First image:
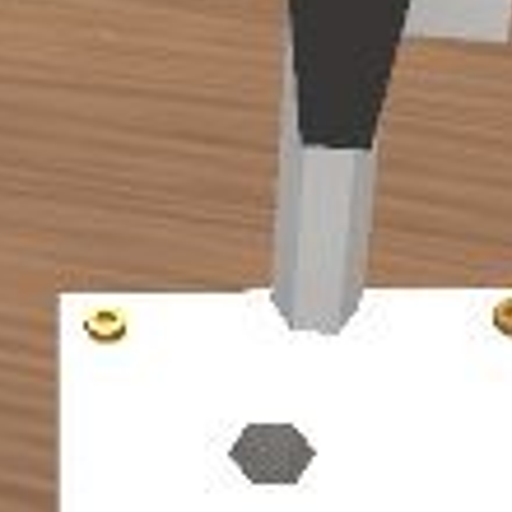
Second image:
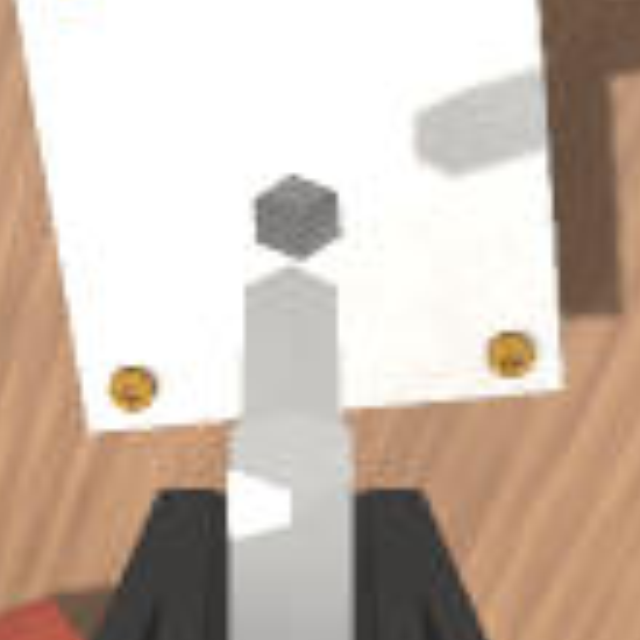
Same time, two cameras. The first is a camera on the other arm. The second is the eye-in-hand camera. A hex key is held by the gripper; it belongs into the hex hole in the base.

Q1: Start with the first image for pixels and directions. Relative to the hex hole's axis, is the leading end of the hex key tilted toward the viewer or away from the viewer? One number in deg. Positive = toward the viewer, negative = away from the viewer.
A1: 0
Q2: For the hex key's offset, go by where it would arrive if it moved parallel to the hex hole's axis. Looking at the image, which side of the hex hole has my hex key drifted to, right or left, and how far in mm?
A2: Right, 3.4 mm
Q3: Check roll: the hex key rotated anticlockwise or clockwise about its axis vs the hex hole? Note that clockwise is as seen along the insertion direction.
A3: clockwise
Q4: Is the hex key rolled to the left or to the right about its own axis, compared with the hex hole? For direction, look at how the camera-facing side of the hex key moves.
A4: left
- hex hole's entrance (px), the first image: x=271, y=452
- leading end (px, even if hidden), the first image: x=315, y=308
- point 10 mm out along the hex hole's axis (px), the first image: x=276, y=392
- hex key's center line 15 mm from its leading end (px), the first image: x=324, y=202
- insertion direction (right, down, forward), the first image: [0.01, 0.62, 0.79]
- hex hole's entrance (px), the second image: x=297, y=217
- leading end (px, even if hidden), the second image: x=290, y=306
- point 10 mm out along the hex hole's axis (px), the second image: x=297, y=267
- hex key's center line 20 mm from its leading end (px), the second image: x=290, y=439
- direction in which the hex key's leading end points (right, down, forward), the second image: [0.00, -0.34, 0.94]
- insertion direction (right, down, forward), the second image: [0.00, -0.34, 0.94]
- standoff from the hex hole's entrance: 22.6 mm
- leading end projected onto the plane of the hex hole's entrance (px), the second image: x=291, y=187
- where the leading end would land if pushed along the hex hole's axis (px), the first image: x=302, y=450
